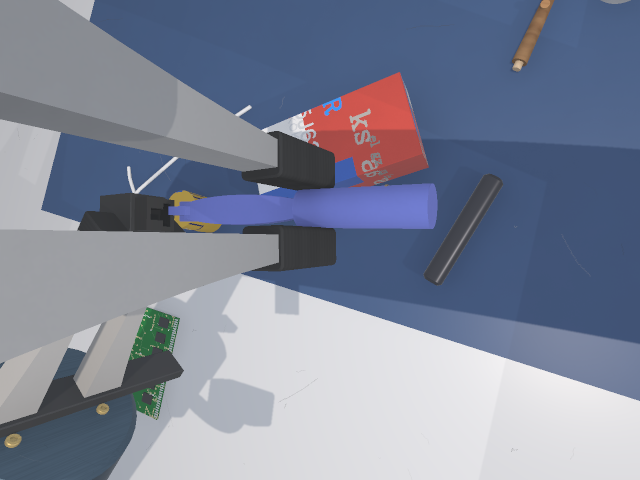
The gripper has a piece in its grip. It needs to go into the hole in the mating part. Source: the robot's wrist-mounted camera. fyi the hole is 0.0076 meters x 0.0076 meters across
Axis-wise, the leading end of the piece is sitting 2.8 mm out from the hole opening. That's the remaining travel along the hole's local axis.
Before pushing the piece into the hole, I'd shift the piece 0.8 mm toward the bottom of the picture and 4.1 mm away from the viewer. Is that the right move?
Not yet. That move goes the wrong way. Move the piece 0.8 mm toward the bottom of the picture and 4.1 mm toward the viewer. Then slide it straight in.
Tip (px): [176, 211]
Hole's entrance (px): [161, 214]
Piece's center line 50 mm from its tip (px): [298, 208]
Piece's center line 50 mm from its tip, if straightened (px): [298, 204]
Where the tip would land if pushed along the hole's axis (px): [170, 211]
